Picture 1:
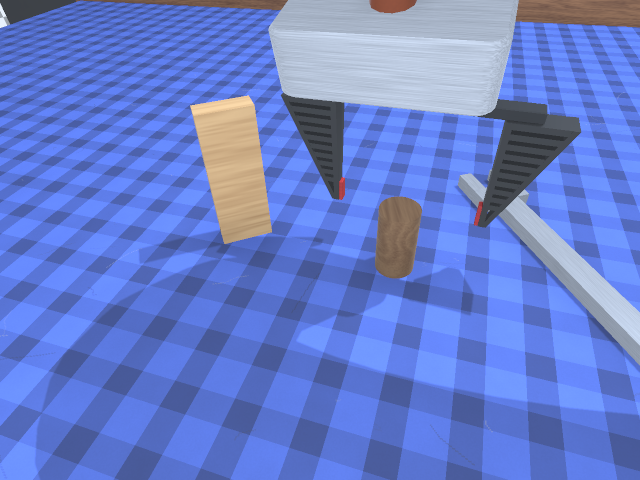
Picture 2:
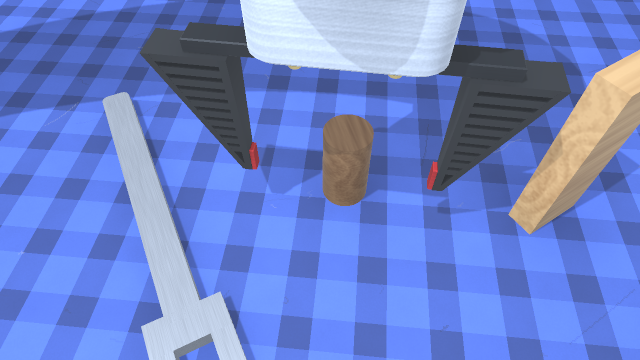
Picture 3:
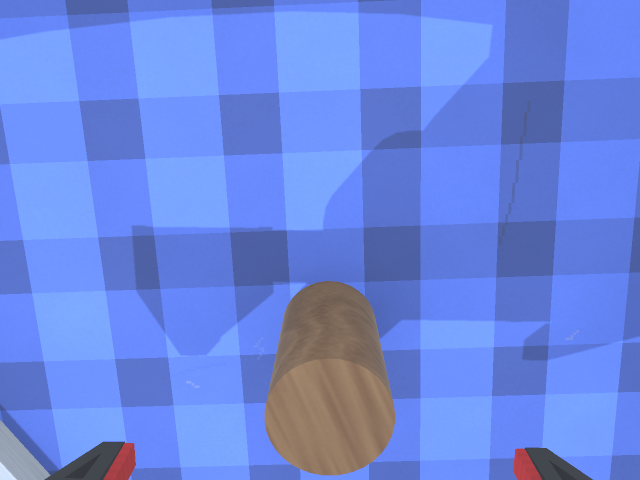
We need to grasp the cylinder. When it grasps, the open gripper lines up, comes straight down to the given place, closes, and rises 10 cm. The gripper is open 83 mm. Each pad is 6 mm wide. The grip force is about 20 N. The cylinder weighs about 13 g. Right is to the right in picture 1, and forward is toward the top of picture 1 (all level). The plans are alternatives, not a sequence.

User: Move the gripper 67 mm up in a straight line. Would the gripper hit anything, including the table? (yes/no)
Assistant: no

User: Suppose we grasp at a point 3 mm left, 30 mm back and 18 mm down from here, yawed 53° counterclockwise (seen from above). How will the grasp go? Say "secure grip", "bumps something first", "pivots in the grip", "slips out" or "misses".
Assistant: slips out

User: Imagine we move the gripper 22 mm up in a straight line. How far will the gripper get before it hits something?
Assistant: All the way

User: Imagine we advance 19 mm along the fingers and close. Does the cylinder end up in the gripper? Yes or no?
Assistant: No

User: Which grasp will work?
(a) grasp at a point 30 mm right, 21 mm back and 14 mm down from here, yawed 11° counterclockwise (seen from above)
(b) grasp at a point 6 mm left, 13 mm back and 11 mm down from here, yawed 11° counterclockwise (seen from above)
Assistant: (b)

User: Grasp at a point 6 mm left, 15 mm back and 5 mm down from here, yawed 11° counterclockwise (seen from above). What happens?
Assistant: It's held firmly, and lifts cleanly.

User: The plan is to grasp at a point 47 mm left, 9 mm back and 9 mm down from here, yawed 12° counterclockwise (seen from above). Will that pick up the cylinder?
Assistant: No.

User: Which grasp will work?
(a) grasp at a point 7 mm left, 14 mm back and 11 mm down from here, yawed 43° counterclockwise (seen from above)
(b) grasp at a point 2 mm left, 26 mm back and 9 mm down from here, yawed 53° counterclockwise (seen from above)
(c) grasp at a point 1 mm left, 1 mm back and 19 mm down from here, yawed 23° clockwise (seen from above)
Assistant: (a)

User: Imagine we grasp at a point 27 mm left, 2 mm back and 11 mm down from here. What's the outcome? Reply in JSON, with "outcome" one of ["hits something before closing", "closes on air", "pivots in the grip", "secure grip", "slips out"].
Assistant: {"outcome": "hits something before closing"}

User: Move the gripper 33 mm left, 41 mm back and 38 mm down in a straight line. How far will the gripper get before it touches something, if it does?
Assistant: About 58 mm

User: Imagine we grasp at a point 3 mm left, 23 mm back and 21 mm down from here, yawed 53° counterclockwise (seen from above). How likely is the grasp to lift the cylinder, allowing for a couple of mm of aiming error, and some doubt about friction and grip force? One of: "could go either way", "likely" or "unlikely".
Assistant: could go either way

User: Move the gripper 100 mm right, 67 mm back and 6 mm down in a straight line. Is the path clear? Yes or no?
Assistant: No
